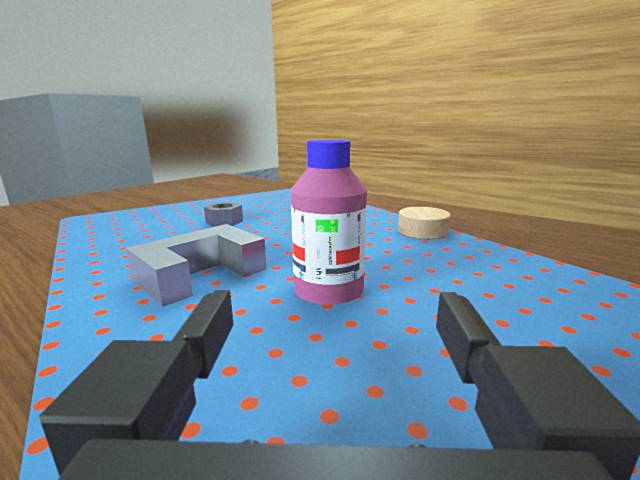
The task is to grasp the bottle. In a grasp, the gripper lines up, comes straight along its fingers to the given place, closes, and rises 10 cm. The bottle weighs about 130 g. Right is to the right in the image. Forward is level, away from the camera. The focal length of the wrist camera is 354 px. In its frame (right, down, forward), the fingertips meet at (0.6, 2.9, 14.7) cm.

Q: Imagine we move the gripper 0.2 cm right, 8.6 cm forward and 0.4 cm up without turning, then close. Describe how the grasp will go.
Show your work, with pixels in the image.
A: Open fingertips: (266, 234) and (399, 235)
Their height above the table: 4.8 cm
Way in: clear.
The fingers overlap it by 0.4 cm from their tips.
They only catch its edge, so the first finger pushes it aside.
Answer: A finger catches its edge, and pushes it aside.
